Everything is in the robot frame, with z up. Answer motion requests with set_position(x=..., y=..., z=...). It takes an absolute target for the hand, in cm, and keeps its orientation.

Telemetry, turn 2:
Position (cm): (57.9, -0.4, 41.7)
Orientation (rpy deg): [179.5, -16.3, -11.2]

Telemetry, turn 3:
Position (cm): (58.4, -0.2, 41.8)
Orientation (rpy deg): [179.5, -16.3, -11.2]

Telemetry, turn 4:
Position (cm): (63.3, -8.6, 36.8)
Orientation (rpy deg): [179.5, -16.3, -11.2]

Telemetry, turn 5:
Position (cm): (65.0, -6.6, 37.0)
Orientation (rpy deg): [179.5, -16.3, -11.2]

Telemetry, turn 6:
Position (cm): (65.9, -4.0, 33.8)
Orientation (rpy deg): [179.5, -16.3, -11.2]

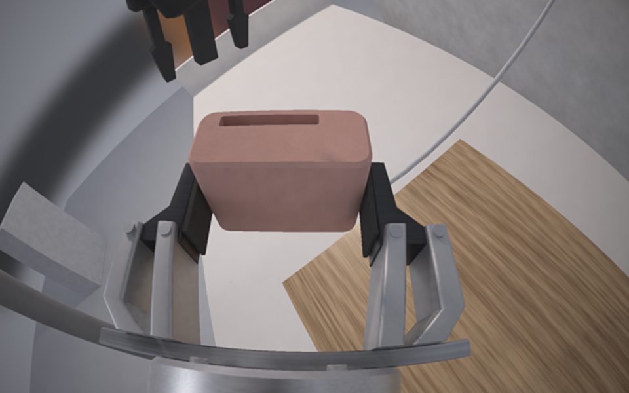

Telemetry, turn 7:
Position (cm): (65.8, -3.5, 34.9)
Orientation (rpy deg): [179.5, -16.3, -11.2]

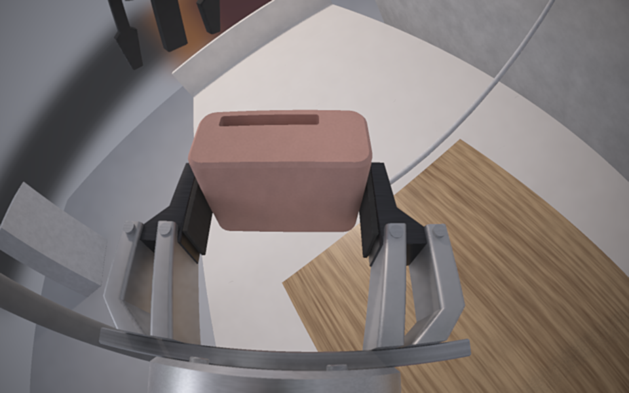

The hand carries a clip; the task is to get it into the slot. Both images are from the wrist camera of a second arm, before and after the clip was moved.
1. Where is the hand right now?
(65.8, -3.5, 34.9)
